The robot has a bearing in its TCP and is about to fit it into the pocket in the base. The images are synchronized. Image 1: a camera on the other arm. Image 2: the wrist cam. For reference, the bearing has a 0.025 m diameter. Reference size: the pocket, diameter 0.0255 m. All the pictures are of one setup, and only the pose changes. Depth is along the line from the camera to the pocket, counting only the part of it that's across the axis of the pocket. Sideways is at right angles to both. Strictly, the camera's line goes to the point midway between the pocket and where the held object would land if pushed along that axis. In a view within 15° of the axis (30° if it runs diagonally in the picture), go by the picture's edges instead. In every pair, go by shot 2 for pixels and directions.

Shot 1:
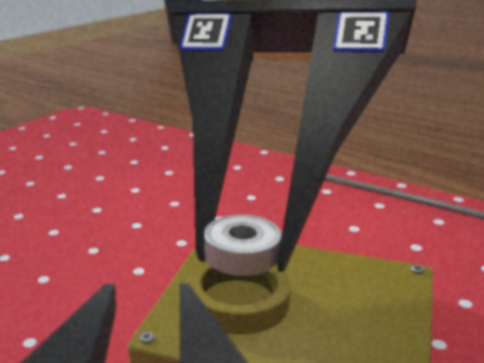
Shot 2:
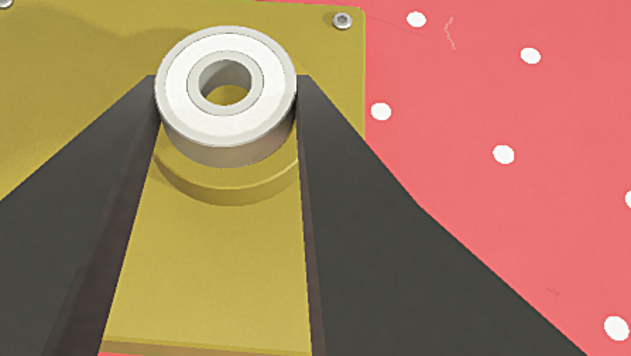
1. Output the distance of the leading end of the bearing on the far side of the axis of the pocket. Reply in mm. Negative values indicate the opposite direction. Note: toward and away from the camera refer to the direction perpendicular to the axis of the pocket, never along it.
-5
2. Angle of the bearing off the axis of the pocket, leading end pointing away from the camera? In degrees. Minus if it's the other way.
0
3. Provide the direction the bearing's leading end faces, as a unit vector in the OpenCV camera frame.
[0.03, 0.53, 0.85]

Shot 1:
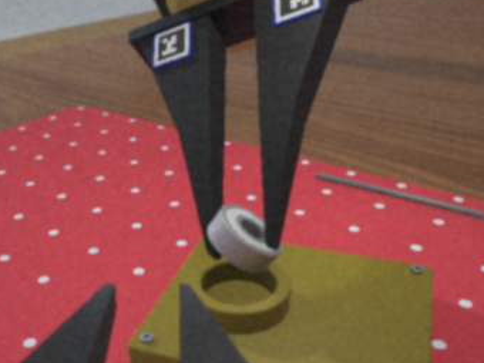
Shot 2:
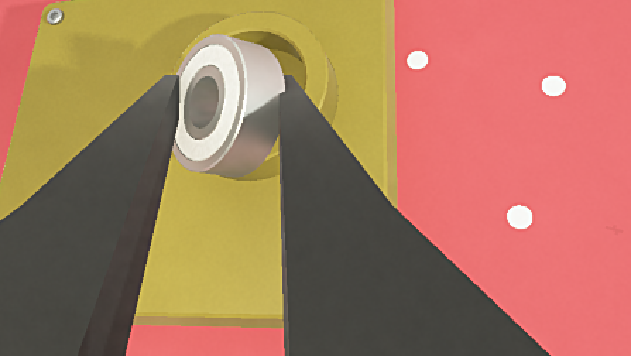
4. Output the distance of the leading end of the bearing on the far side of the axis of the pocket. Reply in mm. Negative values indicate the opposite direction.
-9
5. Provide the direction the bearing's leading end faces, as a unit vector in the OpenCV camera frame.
[0.77, 0.19, 0.60]
